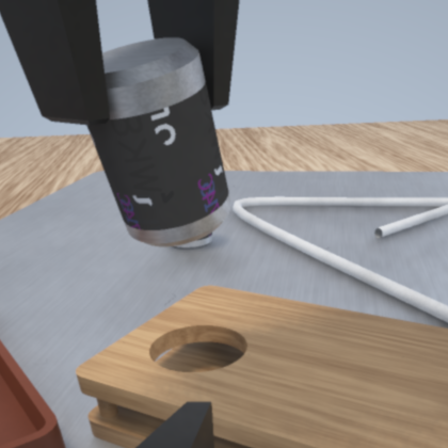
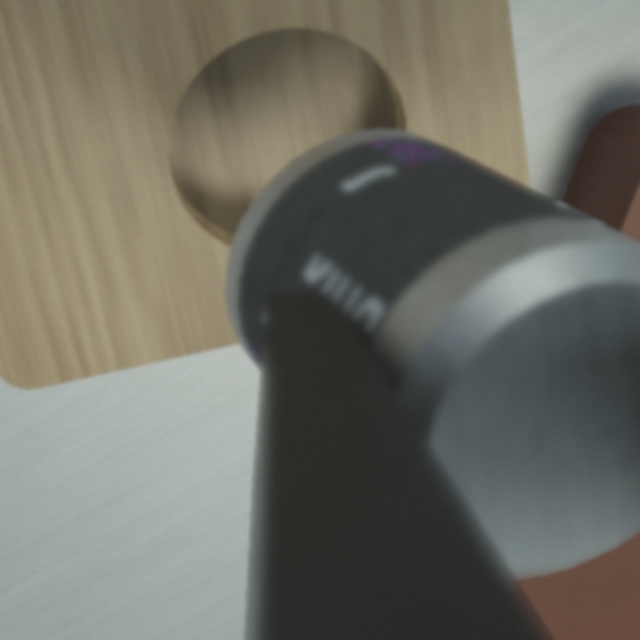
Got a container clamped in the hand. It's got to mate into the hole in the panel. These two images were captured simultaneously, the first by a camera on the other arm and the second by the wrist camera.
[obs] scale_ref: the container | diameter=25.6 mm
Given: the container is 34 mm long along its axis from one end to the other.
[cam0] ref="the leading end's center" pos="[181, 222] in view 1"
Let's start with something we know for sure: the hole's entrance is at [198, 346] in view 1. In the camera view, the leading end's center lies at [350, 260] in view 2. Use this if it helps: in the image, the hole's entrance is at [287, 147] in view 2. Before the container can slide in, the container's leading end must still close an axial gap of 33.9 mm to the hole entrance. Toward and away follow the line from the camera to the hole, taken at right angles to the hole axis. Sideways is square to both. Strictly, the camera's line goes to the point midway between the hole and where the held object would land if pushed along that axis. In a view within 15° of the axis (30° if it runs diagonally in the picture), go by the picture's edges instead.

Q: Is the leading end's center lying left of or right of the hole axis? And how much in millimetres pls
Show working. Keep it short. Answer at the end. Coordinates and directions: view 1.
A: Leading end at [181, 222], hole at [198, 346]
Gap along the axis ≈ 33.9 mm
Pushed straight in, it lands at [194, 347]
Its miss has a component of 4.1 px left
Scale that way ≈ 3.57 px/mm
Offset = 4.1 / 3.57 = 1.1 mm
=> 1.1 mm left
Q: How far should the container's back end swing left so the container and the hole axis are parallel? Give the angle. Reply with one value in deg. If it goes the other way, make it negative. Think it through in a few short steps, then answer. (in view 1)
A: Leading end at [181, 222]
30 mm back along its center line: [139, 80]
If it were straight, that would be at [165, 73]
The difference has a component of 26.4 px left
At about 5.0 px/mm, that's 26.4 / 5.0 = 5.3 mm
Its back end leans asin(5.3 / 30) = 10° that way, so its leading end points right
=> -10
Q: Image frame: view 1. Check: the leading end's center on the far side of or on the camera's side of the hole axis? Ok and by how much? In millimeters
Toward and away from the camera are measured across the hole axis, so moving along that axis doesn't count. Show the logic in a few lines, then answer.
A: View 1: leading end at [181, 222], hole at [198, 346]
View 2: leading end at [350, 260], hole at [287, 147]
Let g be the gap along the axis, d the offset away from view 1's camera, and s the offset to the right in view 1
s ≈ -1.1 mm
In view 1 it looks 30.0 mm out along the axis: 0.88 g + 0.47 d = 30.0
In view 2 it looks 0.2 mm across the axis (right is positive): -0.94 d - 0.34 s = 0.2
Solving: g = 34.0 mm, d = 0.2 mm
=> 0.2 mm to the far side
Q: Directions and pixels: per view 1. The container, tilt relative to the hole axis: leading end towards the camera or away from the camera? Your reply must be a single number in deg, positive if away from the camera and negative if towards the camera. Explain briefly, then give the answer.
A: If it were straight, the container would be seen about 75° from end-on
It's seen about 65° from end-on
Its back end leans 75 - 65 = 10° towards the camera, so its leading end points away from the camera
=> 10
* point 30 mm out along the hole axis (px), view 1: [187, 239]
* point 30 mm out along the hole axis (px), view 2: [334, 236]
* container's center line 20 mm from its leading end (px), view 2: [464, 347]
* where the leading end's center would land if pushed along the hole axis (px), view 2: [293, 154]
